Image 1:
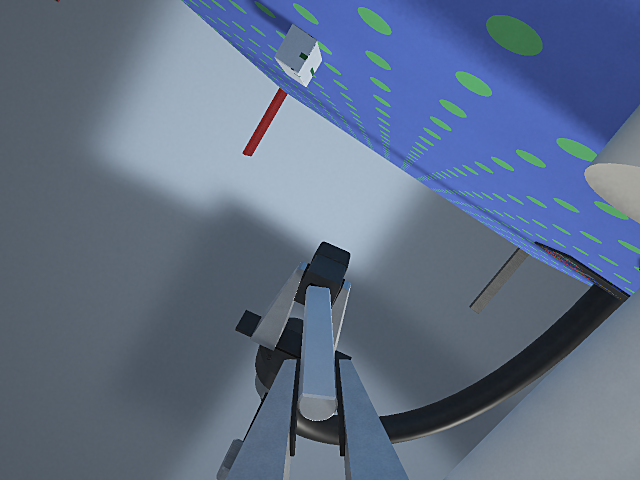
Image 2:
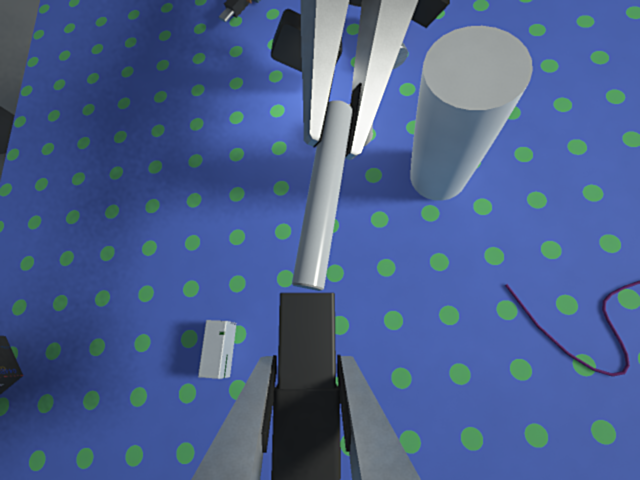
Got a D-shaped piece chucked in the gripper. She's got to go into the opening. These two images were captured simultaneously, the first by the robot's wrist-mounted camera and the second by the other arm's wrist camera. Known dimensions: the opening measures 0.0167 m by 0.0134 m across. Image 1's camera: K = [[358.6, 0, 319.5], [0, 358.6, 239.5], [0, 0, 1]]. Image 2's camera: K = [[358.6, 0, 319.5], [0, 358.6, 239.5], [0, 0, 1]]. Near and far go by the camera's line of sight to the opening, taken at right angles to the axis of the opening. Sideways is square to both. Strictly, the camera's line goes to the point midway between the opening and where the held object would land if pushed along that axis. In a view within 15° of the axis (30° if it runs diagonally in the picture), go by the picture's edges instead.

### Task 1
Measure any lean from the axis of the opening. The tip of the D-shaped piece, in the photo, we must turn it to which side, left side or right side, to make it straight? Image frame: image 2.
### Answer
right

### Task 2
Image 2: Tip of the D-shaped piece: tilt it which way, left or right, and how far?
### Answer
9.4° to the right

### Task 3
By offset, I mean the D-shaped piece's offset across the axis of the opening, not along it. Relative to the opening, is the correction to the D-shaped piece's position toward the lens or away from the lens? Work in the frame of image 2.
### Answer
Toward the lens
